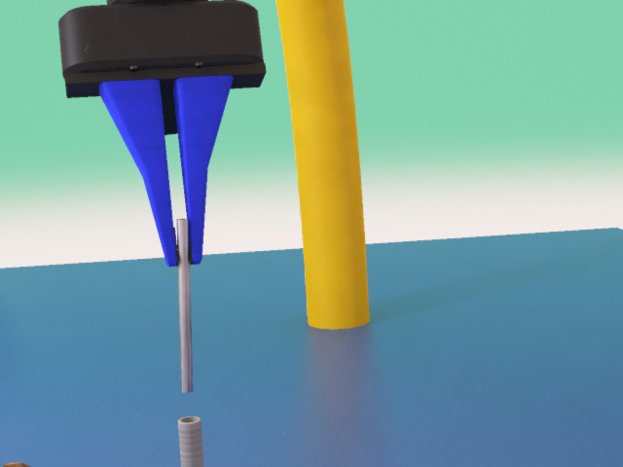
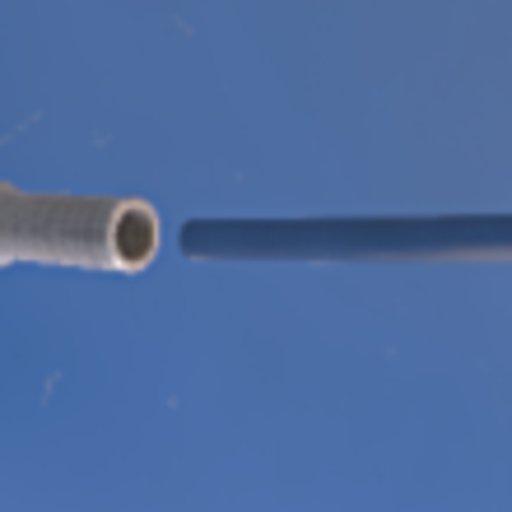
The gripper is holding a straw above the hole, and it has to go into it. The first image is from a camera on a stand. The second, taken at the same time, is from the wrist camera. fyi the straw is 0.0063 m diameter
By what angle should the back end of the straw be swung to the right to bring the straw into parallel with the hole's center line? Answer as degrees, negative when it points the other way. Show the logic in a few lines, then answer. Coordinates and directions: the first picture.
Tip at [187, 391]
50 mm back along its center line: [184, 297]
If it were straight, that would be at [180, 298]
The difference has a component of 4.4 px to the right
At about 1.94 px/mm, that's 4.4 / 1.94 = 2.3 mm
Its back end leans asin(2.3 / 50) = 3° that way, so its tip points to the left
So: -3
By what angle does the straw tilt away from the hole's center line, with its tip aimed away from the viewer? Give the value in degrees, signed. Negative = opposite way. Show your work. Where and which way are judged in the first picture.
If it were straight, the straw would be seen about 74° from end-on
It's seen about 76° from end-on
Its back end leans 76 - 74 = 2° away from the viewer, so its tip points toward the viewer
So: -2
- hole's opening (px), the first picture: [189, 419]
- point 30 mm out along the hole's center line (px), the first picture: [185, 364]
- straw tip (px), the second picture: [193, 239]
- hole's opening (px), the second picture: [135, 234]
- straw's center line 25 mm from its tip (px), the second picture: [319, 239]
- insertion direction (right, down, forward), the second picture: [-0.67, 0.04, 0.74]
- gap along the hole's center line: 14.8 mm
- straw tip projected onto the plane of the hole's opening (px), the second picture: [125, 234]
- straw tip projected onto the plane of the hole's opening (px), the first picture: [189, 418]
